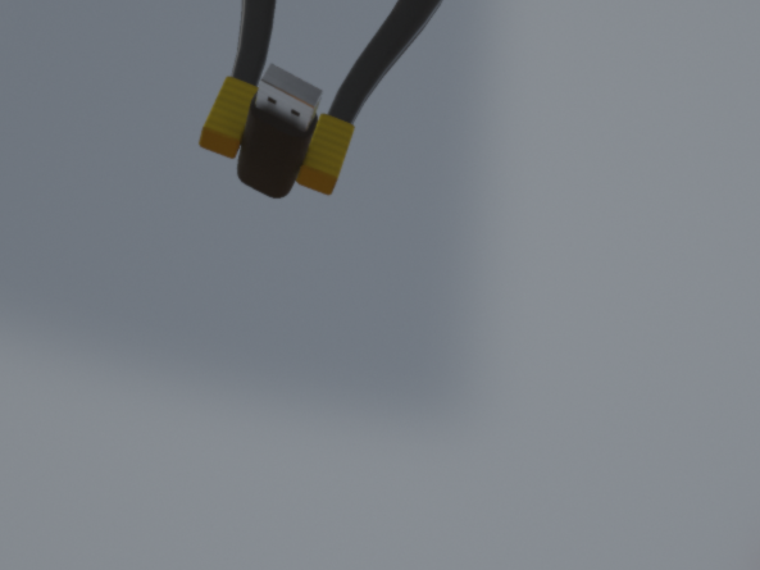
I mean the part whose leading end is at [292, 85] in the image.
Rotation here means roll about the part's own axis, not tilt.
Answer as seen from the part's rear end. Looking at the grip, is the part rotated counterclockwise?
Yes
